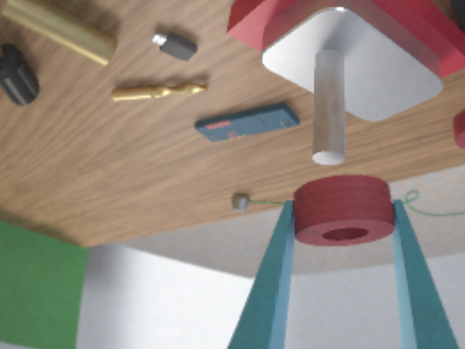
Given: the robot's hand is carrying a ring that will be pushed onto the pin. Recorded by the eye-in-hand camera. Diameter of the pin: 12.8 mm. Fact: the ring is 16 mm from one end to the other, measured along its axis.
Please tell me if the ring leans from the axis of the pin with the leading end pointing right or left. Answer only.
left
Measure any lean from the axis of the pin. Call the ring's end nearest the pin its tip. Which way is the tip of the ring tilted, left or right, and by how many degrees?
Left, 5 degrees
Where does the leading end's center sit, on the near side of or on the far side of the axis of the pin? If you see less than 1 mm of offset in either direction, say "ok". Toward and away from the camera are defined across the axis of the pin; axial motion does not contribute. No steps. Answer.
far side
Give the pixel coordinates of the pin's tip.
(328, 158)
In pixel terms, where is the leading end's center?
(341, 193)
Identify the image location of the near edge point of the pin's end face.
(328, 151)
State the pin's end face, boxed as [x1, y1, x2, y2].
[312, 151, 345, 165]
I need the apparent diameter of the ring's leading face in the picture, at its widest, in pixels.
97
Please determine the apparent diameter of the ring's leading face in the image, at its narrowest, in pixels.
34
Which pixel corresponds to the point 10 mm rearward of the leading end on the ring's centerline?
(344, 218)
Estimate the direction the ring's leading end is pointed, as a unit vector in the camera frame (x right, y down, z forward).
[-0.06, -0.90, 0.44]
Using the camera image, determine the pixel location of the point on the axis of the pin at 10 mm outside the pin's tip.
(328, 182)
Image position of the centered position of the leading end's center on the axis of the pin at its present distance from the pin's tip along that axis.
(328, 191)
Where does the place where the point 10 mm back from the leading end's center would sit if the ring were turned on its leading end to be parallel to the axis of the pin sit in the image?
(341, 218)
